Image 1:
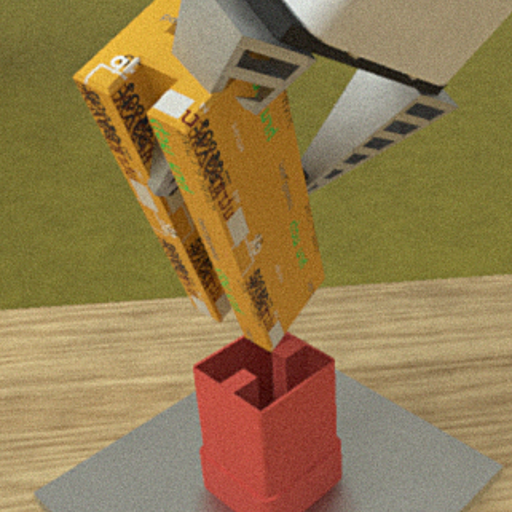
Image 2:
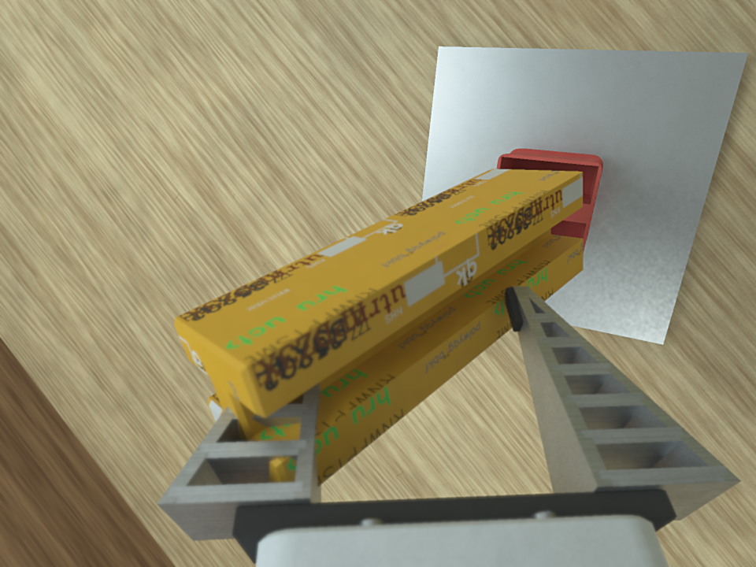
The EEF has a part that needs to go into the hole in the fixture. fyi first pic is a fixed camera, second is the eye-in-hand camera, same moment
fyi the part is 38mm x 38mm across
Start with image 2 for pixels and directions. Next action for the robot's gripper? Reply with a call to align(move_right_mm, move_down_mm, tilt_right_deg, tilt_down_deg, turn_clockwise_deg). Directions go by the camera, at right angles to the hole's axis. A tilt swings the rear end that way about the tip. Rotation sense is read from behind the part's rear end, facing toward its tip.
align(-1.8, 0.5, 24, -14, 9)

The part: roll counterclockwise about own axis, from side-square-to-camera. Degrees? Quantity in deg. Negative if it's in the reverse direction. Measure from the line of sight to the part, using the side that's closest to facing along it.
-34
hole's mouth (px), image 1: x=264, y=363
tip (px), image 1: x=261, y=294
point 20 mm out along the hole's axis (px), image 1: x=261, y=325
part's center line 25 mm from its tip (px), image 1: x=250, y=264
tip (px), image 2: x=537, y=216
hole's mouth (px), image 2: x=539, y=207
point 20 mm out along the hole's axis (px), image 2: x=536, y=213
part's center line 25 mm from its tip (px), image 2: x=501, y=239
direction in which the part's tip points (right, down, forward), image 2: [0.72, -0.41, 0.56]
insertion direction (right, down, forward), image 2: [0.39, -0.26, 0.89]
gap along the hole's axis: 34.5 mm
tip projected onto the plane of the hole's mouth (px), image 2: x=544, y=206
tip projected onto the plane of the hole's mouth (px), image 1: x=266, y=361
